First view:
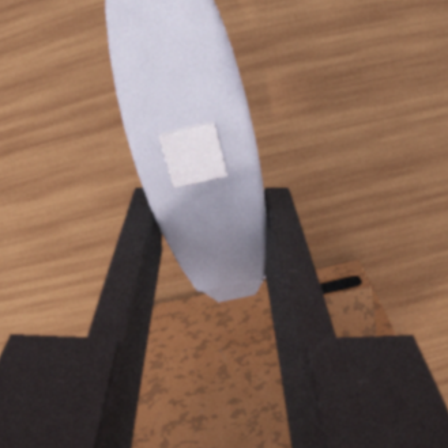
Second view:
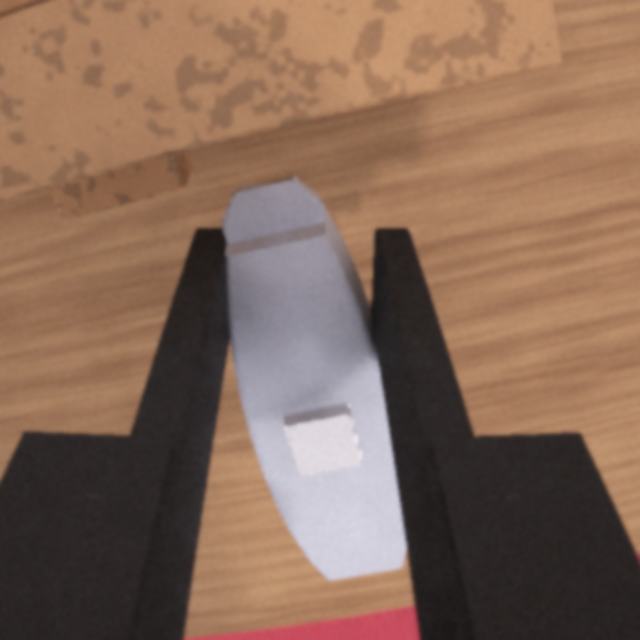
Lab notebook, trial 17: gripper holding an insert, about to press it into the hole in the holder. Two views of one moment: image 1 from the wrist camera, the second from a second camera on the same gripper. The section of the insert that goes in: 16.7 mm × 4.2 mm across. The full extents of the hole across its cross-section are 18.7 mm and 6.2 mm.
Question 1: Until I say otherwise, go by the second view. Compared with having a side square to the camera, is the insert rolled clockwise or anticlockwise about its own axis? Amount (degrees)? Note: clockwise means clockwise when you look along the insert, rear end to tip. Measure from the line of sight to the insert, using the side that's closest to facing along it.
Anticlockwise, 7.2 degrees
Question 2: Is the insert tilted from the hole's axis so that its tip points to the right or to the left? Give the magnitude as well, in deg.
Right, 1.4 degrees
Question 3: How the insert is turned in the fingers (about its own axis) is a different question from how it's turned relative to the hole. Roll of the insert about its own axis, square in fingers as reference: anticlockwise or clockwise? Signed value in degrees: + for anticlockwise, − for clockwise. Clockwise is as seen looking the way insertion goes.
0.0
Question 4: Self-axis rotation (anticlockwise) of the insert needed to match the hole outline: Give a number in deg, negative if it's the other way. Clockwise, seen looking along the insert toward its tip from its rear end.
0.4
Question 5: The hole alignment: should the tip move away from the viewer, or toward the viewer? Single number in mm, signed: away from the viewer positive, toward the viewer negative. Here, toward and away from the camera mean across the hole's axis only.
6
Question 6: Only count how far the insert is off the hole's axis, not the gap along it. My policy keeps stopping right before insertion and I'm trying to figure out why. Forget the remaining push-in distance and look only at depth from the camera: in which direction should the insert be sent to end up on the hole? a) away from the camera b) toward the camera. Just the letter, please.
a
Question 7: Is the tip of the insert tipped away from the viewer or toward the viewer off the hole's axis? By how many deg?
Away, 2.9 degrees
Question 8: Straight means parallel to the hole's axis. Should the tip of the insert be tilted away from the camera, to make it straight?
No
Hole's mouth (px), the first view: (325, 287)
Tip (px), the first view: (236, 295)
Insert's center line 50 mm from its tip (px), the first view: (186, 101)
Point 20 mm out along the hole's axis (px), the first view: (312, 215)
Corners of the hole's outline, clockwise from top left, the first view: (288, 290), (358, 273), (364, 285), (290, 302)
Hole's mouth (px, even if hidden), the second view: (128, 195)
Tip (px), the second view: (264, 184)
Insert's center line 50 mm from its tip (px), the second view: (331, 432)
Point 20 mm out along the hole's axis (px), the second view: (166, 297)
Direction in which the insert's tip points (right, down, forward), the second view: [-0.23, -0.88, -0.42]
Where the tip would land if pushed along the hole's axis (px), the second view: (258, 163)
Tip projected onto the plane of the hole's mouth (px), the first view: (239, 308)
